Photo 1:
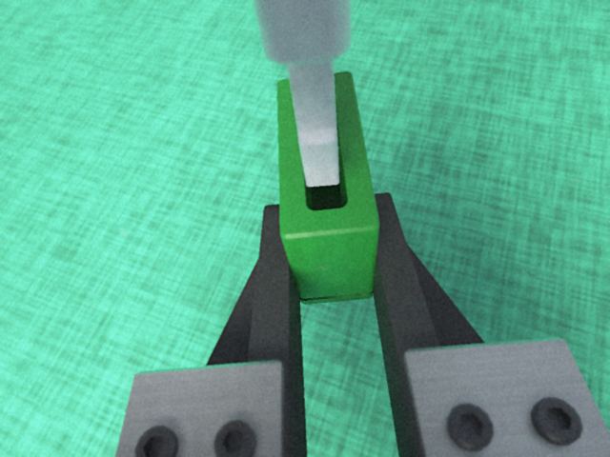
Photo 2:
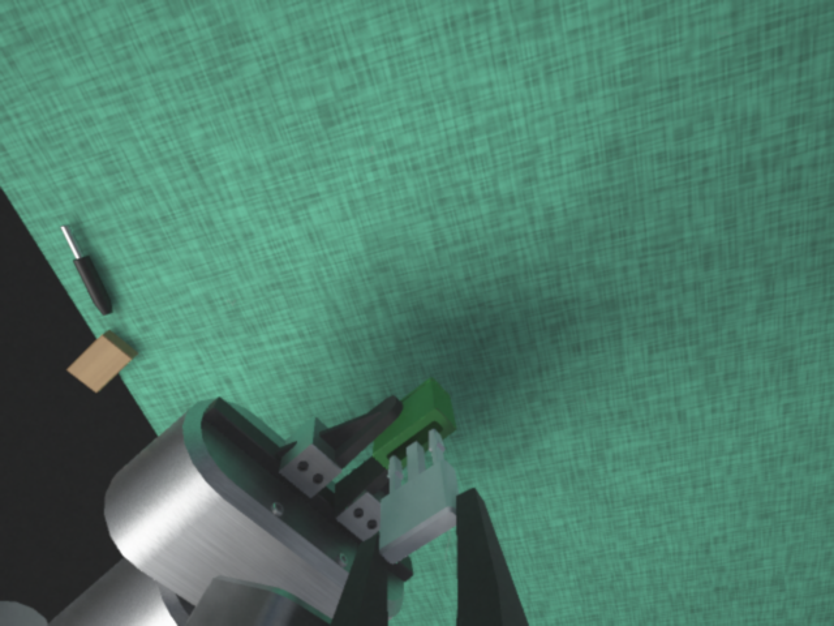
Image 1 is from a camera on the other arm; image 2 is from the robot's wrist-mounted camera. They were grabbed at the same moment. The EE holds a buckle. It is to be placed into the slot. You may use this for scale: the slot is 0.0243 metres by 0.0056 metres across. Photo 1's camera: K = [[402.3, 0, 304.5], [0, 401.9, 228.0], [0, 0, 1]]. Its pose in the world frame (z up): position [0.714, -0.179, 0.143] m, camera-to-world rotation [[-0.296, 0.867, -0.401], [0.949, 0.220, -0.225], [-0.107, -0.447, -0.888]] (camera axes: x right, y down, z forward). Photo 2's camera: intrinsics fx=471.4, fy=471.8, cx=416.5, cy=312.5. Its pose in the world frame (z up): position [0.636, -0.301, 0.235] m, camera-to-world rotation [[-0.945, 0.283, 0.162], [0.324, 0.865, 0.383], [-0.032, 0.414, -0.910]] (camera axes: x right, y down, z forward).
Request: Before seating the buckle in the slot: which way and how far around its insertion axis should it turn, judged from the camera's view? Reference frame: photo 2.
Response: counterclockwise 2°

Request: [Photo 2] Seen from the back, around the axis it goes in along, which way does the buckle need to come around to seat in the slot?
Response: Counterclockwise

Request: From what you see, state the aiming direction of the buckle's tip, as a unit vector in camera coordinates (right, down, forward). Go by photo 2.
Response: [-0.04, -0.37, 0.93]

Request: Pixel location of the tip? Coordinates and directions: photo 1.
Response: (319, 128)

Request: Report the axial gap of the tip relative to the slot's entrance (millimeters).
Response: 2.6 mm

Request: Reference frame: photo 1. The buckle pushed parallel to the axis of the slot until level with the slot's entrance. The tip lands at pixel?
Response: (321, 141)

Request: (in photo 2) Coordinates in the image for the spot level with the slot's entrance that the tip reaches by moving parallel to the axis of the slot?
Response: (414, 442)

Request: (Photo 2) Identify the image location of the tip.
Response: (415, 447)

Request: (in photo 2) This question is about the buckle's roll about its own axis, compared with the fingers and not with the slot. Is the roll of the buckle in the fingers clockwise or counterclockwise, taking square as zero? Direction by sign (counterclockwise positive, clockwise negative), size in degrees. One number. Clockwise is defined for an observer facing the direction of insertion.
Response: 7

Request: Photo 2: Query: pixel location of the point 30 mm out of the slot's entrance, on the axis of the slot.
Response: (418, 502)

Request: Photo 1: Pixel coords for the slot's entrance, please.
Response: (320, 142)

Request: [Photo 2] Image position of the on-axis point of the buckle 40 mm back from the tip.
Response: (420, 535)

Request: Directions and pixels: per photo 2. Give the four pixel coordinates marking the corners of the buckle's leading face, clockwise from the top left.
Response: (389, 458), (434, 428), (441, 435), (396, 465)

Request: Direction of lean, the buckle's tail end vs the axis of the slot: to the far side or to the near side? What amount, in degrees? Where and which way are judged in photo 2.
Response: 0°

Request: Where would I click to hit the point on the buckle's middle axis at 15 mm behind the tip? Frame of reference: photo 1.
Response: (309, 27)

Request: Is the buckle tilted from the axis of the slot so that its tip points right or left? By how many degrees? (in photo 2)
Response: 0°

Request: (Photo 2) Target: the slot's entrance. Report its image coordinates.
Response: (414, 442)

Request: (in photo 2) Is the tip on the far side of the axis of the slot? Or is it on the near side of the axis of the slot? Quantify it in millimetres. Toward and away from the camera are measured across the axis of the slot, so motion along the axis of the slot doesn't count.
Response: 0.0 mm
